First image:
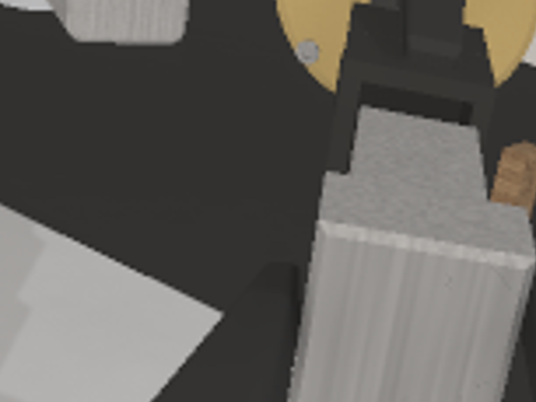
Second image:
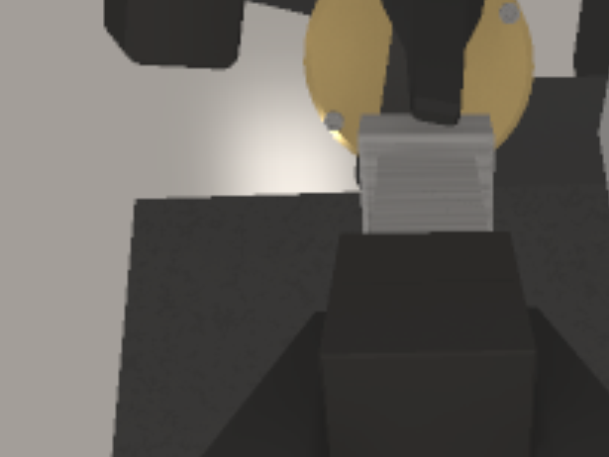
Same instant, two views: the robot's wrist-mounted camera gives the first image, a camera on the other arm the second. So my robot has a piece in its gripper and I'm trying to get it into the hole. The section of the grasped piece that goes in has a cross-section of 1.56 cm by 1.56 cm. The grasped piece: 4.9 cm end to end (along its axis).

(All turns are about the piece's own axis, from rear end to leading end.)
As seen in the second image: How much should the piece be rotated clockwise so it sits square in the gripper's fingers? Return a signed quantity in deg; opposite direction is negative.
11
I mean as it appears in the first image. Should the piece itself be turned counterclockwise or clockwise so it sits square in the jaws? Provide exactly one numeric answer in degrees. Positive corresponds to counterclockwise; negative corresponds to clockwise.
11
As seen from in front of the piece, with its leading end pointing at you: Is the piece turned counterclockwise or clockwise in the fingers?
Counterclockwise
